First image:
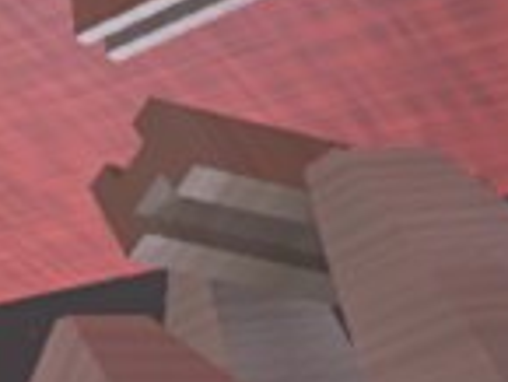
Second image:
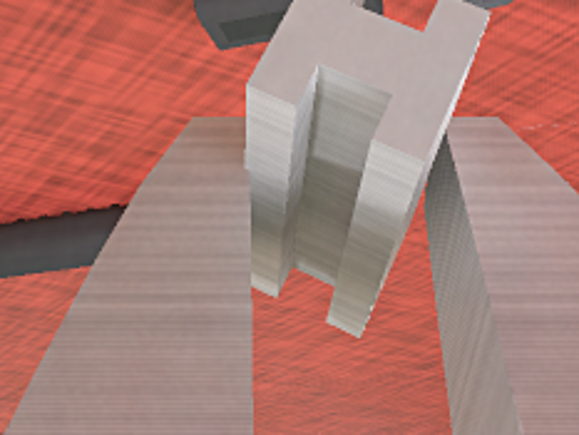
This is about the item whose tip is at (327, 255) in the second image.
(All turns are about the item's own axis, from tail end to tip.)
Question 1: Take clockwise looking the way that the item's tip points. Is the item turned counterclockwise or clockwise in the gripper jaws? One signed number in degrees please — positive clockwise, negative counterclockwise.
26.3
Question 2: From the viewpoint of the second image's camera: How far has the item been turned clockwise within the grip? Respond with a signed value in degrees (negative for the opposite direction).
26.3
